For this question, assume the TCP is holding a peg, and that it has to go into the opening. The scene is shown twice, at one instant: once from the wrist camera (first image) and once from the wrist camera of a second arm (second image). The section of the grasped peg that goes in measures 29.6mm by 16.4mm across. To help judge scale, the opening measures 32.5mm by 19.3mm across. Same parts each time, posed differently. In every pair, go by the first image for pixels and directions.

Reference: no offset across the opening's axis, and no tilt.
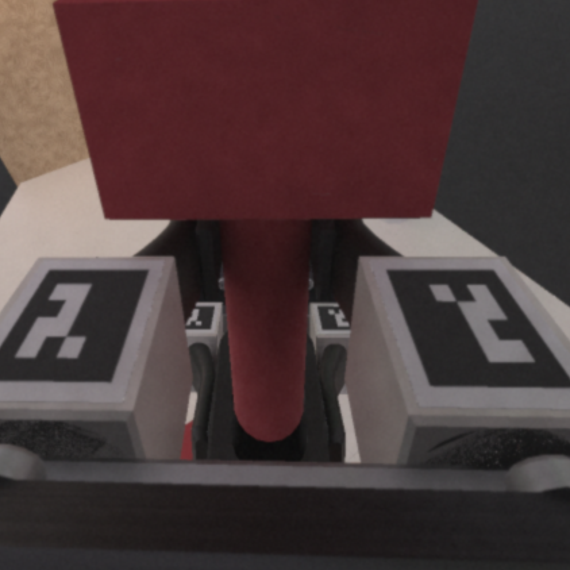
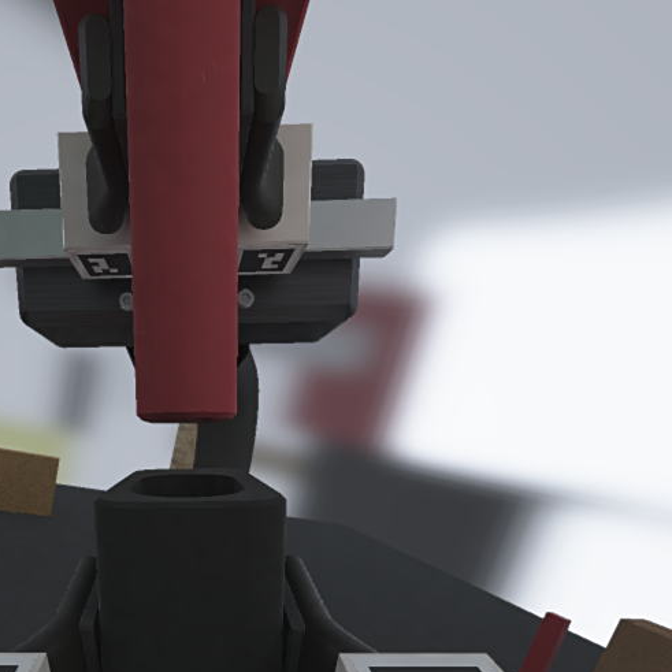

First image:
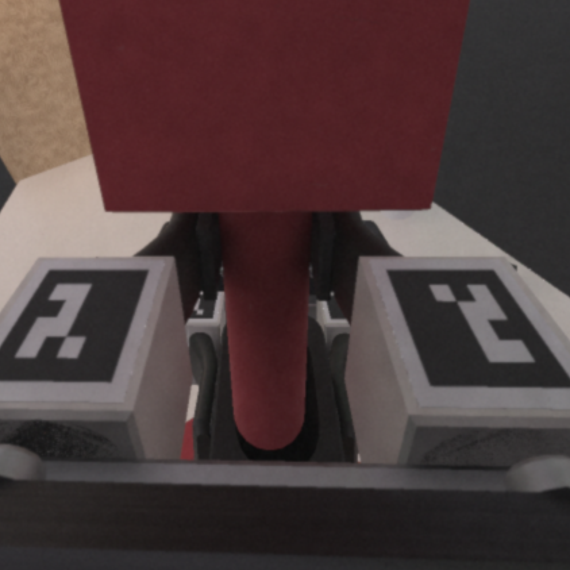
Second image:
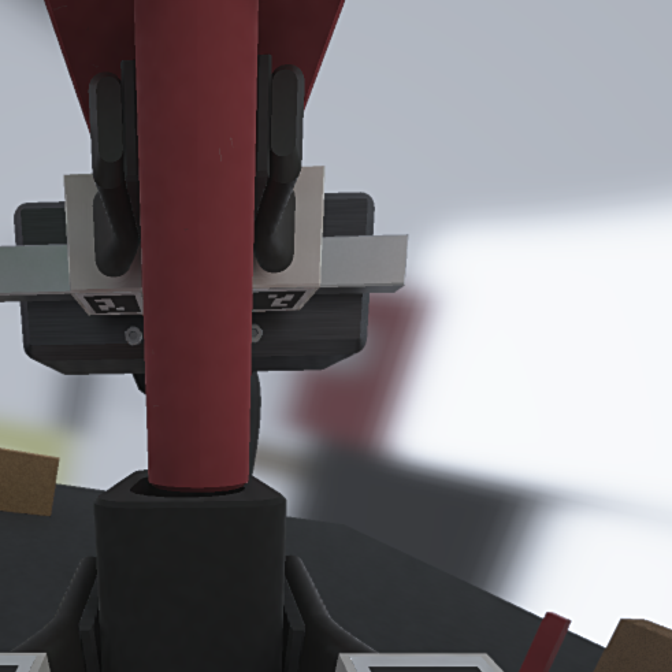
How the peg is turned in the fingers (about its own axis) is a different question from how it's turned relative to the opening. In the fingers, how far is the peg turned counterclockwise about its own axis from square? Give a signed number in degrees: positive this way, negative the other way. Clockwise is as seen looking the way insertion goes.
0
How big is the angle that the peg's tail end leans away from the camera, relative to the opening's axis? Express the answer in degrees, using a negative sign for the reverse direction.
+2
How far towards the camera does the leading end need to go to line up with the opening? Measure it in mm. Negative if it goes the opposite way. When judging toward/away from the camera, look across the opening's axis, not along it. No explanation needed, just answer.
+1.5
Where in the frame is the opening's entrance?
(275, 386)
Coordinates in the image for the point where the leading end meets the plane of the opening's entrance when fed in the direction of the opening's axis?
(268, 379)

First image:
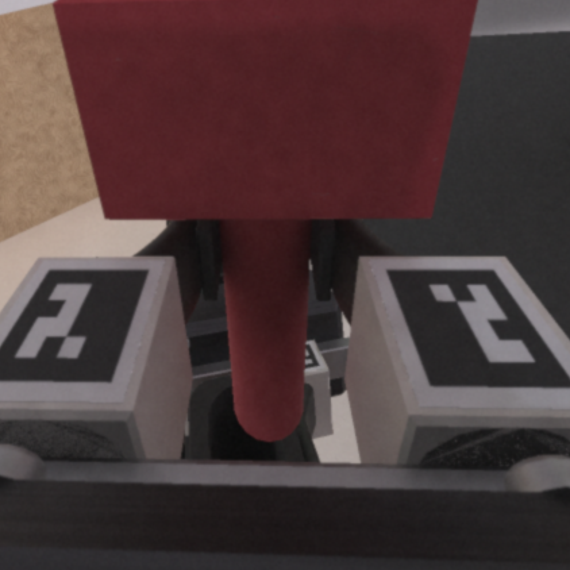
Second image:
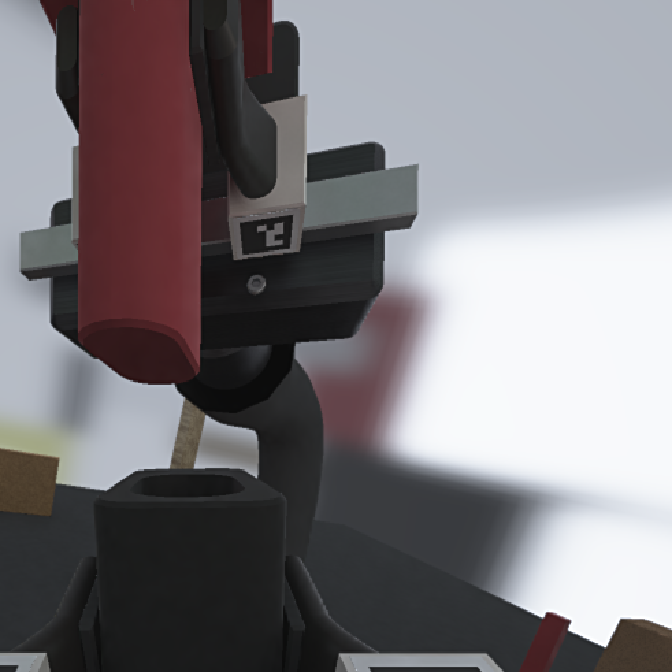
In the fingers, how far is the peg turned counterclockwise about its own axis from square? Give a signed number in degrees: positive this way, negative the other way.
0
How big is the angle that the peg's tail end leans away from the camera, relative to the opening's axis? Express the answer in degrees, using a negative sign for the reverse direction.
-8
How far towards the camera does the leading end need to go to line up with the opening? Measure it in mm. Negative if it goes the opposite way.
+3.0
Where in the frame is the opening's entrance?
(245, 445)
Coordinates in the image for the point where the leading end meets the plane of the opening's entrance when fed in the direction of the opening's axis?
(269, 431)

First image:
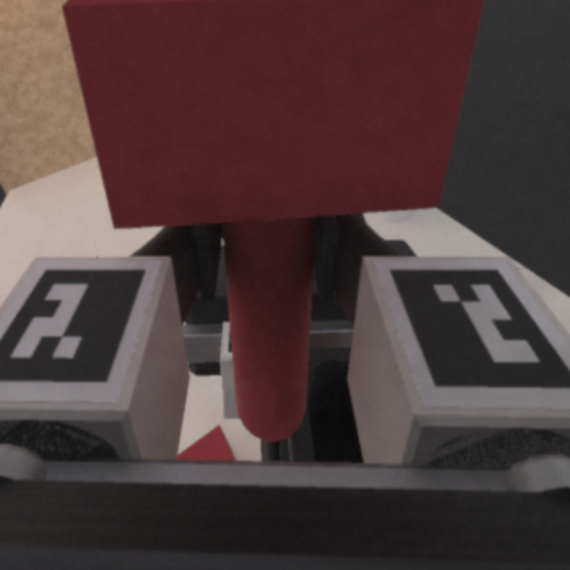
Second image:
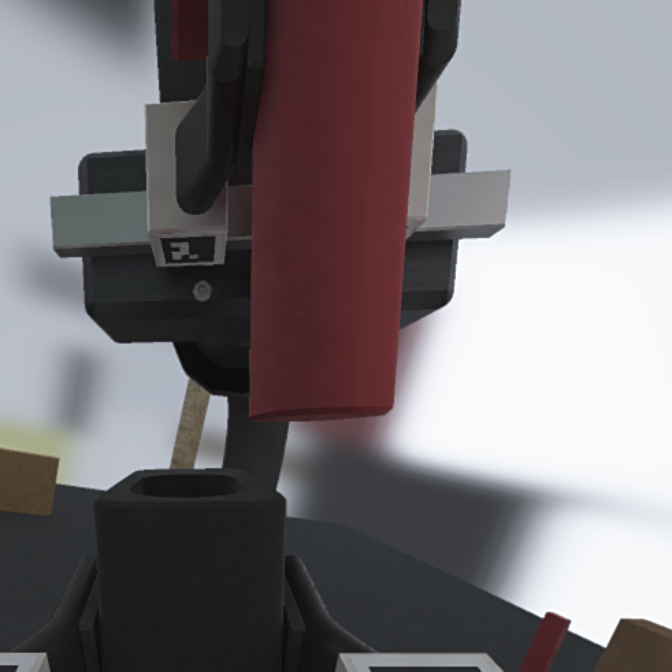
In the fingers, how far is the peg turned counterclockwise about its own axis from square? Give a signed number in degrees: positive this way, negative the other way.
+5
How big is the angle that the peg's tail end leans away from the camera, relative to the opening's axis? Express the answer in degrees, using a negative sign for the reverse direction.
0
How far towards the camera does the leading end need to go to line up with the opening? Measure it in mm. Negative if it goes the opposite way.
+3.0
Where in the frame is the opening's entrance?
(350, 428)
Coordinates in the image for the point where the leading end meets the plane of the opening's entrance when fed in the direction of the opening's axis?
(268, 396)
